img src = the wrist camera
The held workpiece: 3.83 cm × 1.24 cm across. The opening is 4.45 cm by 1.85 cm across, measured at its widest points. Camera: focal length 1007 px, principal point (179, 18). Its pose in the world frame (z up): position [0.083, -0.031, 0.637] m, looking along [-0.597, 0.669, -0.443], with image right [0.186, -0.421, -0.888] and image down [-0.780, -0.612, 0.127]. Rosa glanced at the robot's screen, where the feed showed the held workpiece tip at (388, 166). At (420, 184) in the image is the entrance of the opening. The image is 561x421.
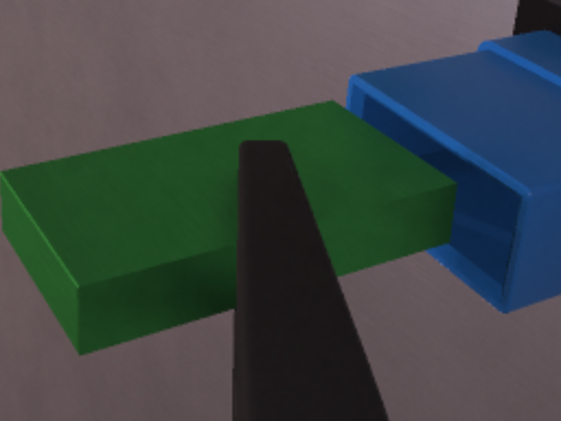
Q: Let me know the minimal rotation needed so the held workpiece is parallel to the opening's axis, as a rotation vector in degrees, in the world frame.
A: [0, 1, 0]

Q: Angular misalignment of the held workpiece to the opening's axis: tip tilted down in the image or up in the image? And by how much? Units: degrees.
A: up, 1 deg

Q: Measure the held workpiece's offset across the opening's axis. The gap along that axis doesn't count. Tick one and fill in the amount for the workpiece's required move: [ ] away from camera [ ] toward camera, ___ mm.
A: Toward camera, 2.4 mm

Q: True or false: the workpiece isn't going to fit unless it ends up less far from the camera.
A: True

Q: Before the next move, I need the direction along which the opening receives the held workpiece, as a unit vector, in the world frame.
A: [0.00, 0.00, -1.00]

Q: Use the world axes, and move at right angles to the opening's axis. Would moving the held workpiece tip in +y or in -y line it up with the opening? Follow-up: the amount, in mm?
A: -y, 5.5 mm

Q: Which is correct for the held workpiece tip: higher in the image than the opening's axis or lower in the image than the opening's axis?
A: higher

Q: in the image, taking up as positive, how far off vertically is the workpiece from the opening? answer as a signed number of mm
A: +5.0 mm

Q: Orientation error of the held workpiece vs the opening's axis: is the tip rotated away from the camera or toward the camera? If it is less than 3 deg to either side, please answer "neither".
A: neither

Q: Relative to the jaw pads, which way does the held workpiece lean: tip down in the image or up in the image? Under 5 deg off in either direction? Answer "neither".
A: neither

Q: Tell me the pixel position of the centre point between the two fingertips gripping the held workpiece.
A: (260, 192)

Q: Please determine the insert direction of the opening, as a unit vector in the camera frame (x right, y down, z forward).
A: [0.89, -0.13, 0.44]

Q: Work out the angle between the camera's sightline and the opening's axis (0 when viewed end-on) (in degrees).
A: 52 deg

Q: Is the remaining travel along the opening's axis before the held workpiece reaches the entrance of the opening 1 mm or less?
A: no

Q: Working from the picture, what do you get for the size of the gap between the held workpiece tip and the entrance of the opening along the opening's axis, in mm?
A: 4.4 mm

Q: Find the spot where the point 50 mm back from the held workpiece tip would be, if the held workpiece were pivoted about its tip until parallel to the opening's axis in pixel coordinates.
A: (159, 221)

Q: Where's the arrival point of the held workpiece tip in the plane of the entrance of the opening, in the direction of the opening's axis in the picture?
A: (406, 161)
